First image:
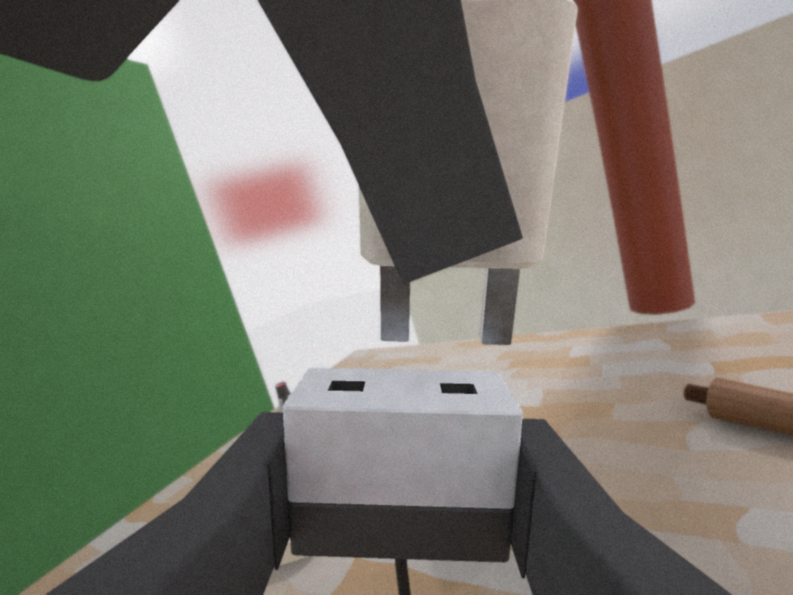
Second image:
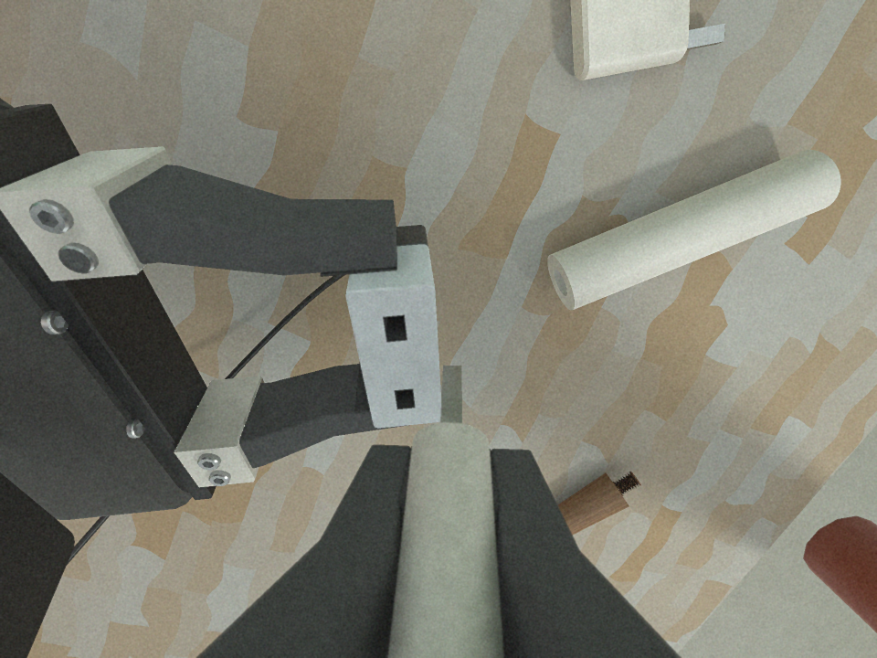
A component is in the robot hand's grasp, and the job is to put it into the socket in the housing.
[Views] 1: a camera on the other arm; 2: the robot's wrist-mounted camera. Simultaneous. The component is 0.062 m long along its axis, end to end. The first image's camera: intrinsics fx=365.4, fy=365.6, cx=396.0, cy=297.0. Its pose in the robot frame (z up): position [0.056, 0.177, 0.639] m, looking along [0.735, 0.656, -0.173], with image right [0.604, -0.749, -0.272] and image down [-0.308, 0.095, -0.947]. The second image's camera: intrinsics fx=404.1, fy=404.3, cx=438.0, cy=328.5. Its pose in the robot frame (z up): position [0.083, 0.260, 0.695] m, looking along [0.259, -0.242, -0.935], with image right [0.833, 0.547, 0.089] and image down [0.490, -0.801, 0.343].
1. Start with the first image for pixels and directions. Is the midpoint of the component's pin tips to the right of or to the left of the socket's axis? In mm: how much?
right, 8.5 mm
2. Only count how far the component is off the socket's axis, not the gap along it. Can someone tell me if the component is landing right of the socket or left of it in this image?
It's landing right of it.
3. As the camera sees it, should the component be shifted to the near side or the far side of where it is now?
the near side
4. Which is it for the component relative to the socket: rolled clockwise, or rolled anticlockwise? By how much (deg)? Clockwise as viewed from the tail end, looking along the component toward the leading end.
clockwise, 2°
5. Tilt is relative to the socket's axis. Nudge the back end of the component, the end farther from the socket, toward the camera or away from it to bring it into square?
Away from it
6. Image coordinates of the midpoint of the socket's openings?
[402, 387]
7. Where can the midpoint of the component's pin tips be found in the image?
[444, 340]
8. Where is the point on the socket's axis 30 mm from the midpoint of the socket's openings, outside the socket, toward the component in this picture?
[405, 233]
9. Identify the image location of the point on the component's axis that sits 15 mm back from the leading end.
[447, 275]
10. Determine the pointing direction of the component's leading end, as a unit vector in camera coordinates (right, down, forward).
[0.00, 0.94, 0.33]
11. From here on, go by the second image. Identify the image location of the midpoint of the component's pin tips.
[451, 408]
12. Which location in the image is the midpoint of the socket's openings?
[400, 366]
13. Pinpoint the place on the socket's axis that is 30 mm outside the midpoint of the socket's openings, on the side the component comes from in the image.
[402, 482]
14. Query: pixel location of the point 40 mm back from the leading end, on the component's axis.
[447, 603]
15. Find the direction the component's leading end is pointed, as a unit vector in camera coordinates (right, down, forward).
[0.04, -0.60, 0.80]
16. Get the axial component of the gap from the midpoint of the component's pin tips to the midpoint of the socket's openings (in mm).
6.2 mm
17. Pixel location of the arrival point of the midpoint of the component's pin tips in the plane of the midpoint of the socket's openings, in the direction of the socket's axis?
[448, 390]
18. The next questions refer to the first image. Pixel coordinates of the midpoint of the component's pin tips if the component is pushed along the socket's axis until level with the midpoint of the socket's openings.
[443, 366]
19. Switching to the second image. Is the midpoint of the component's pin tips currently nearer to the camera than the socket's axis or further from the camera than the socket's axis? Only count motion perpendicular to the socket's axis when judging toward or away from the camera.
further
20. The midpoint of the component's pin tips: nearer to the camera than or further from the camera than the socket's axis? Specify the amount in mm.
further, 9.2 mm
